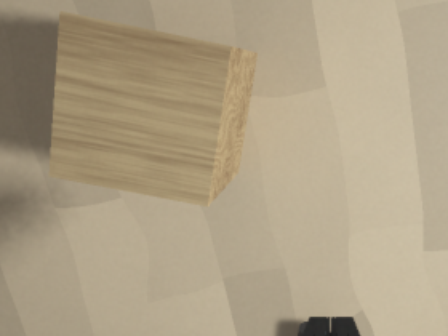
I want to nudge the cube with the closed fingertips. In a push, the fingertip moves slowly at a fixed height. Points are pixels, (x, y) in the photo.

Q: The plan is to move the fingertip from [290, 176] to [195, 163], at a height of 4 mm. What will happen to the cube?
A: It slides, and turns clockwise by about 30° (seen from above).
